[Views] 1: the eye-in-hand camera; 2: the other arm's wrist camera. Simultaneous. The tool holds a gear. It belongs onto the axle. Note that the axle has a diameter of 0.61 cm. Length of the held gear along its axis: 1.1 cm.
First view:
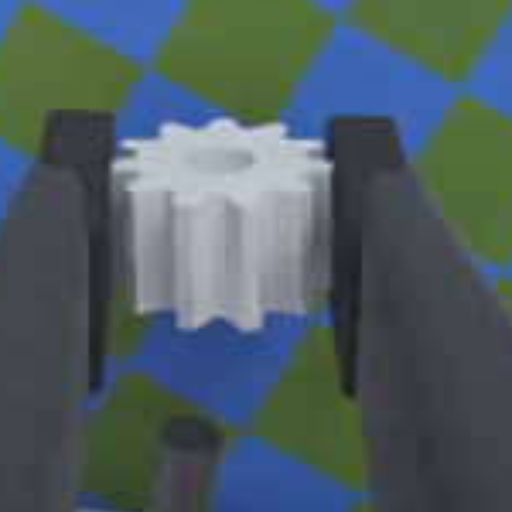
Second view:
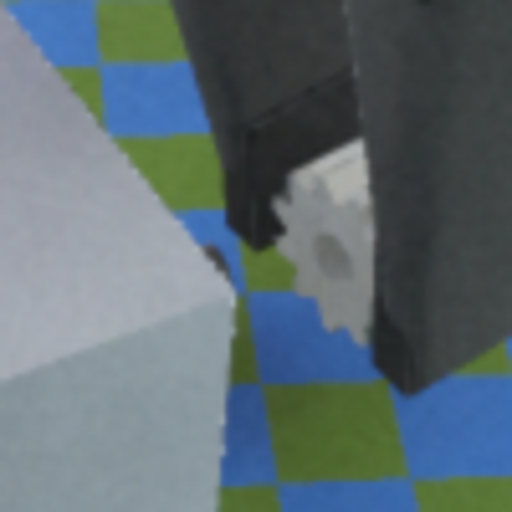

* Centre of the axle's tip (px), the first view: (190, 434)
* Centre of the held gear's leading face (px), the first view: (222, 275)
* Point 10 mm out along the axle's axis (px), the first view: (202, 333)
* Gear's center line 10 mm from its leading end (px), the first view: (220, 174)
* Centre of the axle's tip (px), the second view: (218, 269)
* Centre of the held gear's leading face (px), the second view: (332, 259)
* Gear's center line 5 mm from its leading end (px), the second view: (366, 242)
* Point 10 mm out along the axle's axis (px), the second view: (296, 239)
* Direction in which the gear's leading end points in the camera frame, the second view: [-0.82, 0.39, -0.41]
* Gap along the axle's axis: 14.1 mm
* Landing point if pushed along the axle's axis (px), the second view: (223, 300)
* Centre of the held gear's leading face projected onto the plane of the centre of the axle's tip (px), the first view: (205, 414)
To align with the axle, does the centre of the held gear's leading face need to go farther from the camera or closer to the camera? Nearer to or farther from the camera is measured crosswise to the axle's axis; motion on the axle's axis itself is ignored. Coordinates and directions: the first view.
Closer
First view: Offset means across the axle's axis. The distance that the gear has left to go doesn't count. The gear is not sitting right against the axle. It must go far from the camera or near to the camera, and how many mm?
Near to the camera, by 3.7 mm.
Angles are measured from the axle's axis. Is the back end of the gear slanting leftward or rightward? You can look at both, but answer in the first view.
It slants leftward.
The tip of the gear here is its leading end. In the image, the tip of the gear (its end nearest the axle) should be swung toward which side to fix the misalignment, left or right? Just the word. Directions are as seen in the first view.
left
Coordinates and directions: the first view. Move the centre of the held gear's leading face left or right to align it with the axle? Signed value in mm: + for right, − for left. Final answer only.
-1.2
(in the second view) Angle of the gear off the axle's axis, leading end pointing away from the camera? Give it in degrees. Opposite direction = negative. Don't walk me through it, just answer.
-5.5
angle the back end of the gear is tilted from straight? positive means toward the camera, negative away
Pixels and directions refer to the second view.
-5.5°
